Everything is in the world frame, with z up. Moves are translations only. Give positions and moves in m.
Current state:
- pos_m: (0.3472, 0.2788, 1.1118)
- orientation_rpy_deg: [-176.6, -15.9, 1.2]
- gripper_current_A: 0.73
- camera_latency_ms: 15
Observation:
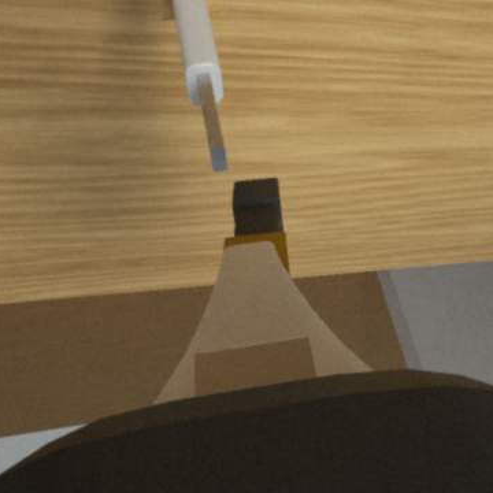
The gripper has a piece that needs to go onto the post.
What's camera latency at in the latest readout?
15 ms
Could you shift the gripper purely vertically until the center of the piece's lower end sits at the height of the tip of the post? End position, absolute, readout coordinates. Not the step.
(0.3472, 0.2788, 1.0988)
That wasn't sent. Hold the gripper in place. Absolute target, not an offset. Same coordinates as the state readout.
(0.3472, 0.2788, 1.1118)
